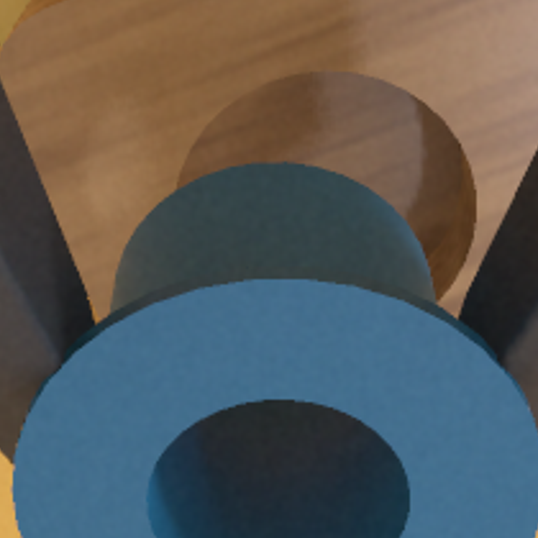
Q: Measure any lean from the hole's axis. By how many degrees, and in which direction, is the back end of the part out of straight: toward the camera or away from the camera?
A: 6°, away from the camera
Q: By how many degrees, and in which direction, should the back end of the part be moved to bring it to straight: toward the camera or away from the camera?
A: 6°, toward the camera
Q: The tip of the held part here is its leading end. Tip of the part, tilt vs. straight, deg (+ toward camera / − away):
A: 6°
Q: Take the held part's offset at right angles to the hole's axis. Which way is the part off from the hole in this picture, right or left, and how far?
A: Left, 6.7 mm
